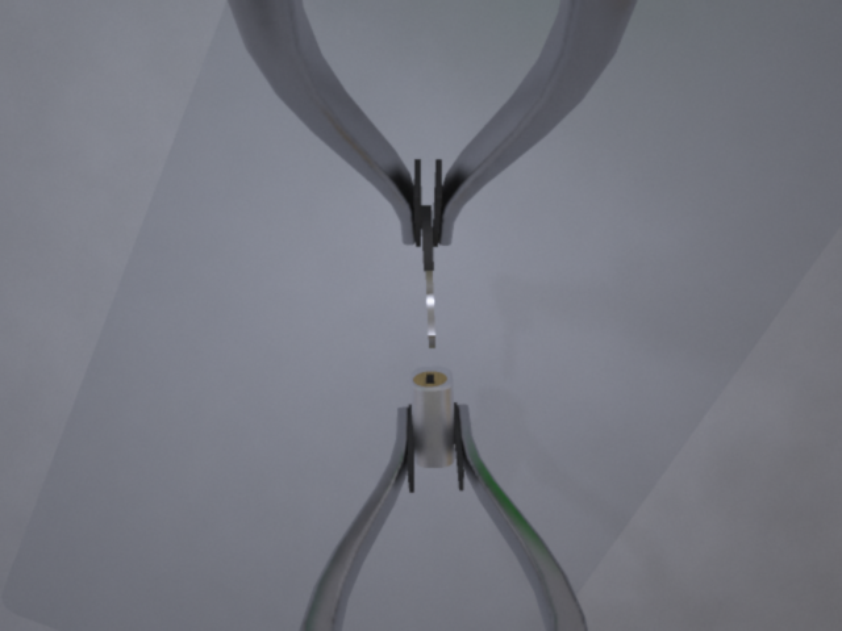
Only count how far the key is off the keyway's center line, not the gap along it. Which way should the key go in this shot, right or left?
It should go left.
